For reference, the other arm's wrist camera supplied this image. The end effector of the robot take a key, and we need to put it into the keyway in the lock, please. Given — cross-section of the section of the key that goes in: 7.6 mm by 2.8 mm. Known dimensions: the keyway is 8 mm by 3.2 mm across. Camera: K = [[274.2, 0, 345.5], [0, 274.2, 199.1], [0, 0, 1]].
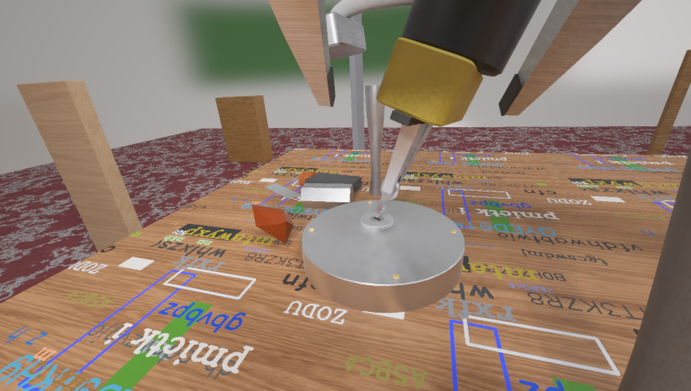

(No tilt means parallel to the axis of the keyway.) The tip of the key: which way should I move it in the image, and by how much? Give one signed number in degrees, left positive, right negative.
-21.1°
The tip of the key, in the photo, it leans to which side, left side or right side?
left
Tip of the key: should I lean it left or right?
Right.
